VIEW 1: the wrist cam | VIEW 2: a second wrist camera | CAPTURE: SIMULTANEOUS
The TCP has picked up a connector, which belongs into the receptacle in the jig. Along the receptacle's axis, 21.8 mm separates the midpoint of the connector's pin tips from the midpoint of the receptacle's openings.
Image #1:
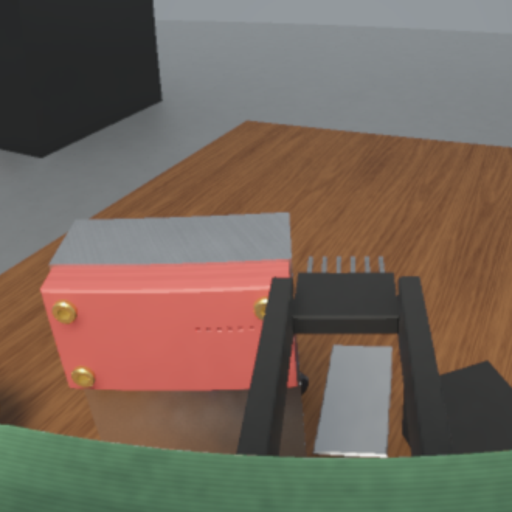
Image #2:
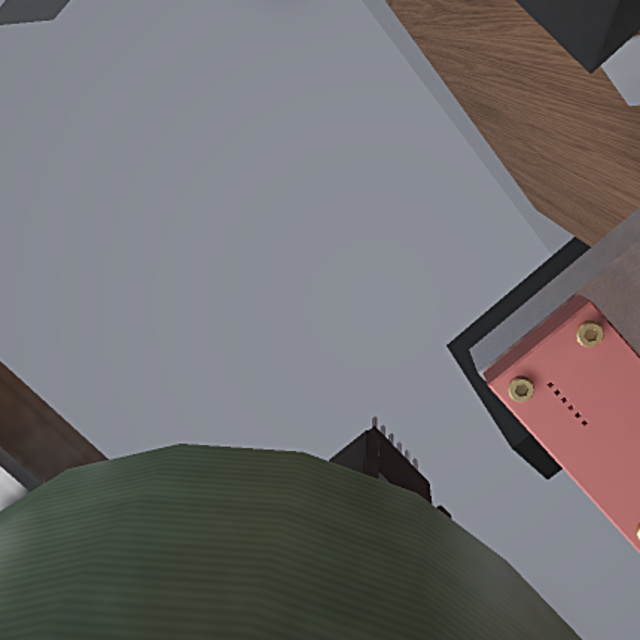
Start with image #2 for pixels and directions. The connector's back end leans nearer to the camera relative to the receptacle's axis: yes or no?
no
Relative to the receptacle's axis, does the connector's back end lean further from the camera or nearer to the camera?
further
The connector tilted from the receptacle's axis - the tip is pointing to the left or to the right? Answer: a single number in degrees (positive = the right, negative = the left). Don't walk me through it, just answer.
-1
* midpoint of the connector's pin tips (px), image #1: (345,258)
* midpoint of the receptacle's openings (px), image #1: (224,329)
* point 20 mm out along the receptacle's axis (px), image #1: (219,385)
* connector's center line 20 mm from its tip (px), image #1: (345,322)
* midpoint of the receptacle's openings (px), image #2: (567,403)
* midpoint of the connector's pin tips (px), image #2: (395,439)
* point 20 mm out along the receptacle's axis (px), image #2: (594,437)
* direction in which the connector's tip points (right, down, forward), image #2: [0.03, -0.25, 0.97]
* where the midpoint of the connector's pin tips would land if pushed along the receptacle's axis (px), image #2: (399,403)
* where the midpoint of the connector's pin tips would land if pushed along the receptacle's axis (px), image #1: (334,206)
